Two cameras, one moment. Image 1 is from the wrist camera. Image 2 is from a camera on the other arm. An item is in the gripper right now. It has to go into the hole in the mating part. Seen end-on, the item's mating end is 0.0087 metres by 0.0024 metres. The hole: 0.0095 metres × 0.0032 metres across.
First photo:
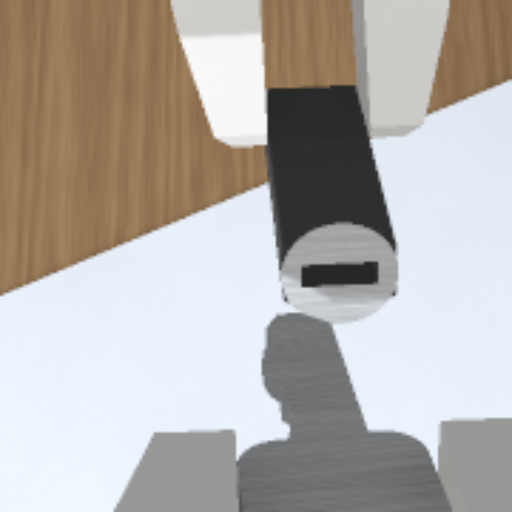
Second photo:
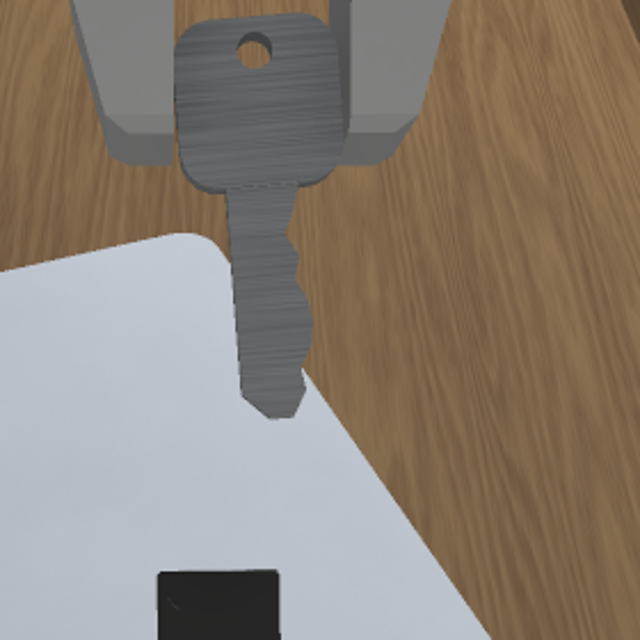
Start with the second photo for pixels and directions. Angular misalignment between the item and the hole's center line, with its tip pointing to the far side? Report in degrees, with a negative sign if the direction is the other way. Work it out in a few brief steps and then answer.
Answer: Tip at (281, 418)
30 mm back along its center line: (261, 154)
If it were straight, that would be at (276, 160)
The difference has a component of 8.1 px to the near side
At about 2.77 px/mm, that's 8.1 / 2.77 = 2.9 mm
Its rear end leans asin(2.9 / 30) = 6° that way, so its tip points to the far side
=> 6
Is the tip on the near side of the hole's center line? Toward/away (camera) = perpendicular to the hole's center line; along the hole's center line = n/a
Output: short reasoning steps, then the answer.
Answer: The second photo: tip at (281, 418), hole at (216, 570)
The first photo: tip at (288, 322), hole at (339, 274)
Let g be the gap along the axis, d the offset away from the second photo's camera, and s the offset to the right in the second photo
s ≈ 7.9 mm
In the second photo it looks 17.5 mm out along the axis: 1.0 g = 17.5
In the first photo it looks 4.3 mm out along the axis: 0.54 g + 0.82 d - 0.2 s = 4.3
Solving: g = 17.5 mm, d = -4.4 mm
=> Yes
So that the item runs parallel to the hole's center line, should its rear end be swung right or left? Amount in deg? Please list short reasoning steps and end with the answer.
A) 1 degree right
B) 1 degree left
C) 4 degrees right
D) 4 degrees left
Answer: Tip at (281, 418)
30 mm back along its center line: (261, 154)
If it were straight, that would be at (276, 160)
The difference has a component of 16.2 px left
At about 8.74 px/mm, that's 16.2 / 8.74 = 1.9 mm
Its rear end leans asin(1.9 / 30) = 4° that way, so its tip points right
=> C
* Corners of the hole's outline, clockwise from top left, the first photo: (301, 265), (378, 261), (377, 283), (302, 287)
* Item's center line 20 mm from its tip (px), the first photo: (315, 416)
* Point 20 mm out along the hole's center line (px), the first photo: (357, 368)
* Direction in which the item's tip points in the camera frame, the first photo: [-0.12, -0.35, 0.93]
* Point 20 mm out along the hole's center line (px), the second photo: (213, 403)
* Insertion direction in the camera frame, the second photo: [0.02, 1.00, -0.01]
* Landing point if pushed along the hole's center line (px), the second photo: (284, 569)
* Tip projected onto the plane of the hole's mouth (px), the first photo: (278, 243)
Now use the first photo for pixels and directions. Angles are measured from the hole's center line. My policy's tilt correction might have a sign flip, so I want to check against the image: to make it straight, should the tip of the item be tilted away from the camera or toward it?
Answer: The tip should be tilted toward the camera.
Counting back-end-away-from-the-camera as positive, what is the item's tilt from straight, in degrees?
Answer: -5 degrees
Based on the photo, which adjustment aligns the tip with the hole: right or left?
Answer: Right
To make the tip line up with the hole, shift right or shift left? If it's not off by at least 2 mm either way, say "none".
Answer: Right
